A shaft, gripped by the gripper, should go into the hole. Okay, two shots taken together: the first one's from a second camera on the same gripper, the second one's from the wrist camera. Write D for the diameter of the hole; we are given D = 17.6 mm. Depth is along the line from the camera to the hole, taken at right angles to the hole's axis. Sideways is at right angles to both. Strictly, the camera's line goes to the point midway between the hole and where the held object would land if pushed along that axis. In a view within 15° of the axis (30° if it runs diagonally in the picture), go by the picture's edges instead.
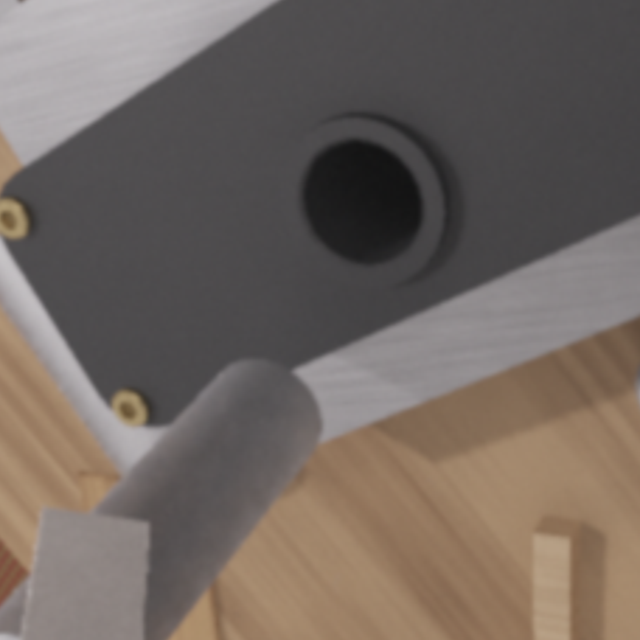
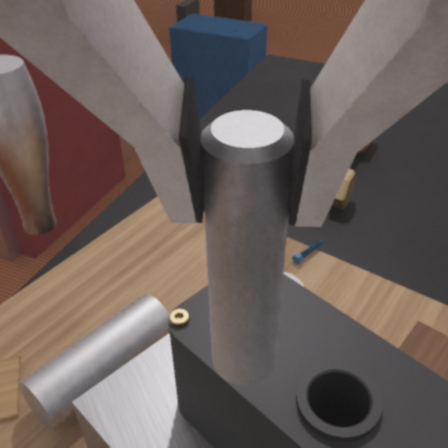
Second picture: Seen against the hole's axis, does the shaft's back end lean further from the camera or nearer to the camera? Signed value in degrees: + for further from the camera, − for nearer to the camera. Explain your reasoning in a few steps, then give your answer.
Tip at x=244, y=360
50 mm back along its center line: x=246, y=216
If it were straight, that would be at x=246, y=210
The difference has a component of 6.3 px nearer to the camera
At about 2.96 px/mm, that's 6.3 / 2.96 = 2.1 mm
Its back end leans asin(2.1 / 50) = 2° that way, so its tip points further from the camera
Answer: -2
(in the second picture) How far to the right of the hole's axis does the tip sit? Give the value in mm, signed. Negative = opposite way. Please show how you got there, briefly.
Tip at x=244, y=360, hole at x=339, y=397
Gap along the axis ≈ 14.0 mm
Pushed straight in, it lands at x=244, y=392
Its miss has a component of 95.3 px to the left
Scale that way ≈ 3.57 px/mm
Offset = 95.3 / 3.57 = 26.7 mm
Answer: -26.7
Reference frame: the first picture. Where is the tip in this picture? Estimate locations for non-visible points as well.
x=271, y=408
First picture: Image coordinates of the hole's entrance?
x=360, y=205
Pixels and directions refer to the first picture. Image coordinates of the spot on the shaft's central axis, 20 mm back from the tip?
x=212, y=477
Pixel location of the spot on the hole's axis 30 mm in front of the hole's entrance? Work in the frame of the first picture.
x=266, y=289
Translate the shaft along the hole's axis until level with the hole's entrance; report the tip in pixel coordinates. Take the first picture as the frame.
x=311, y=366
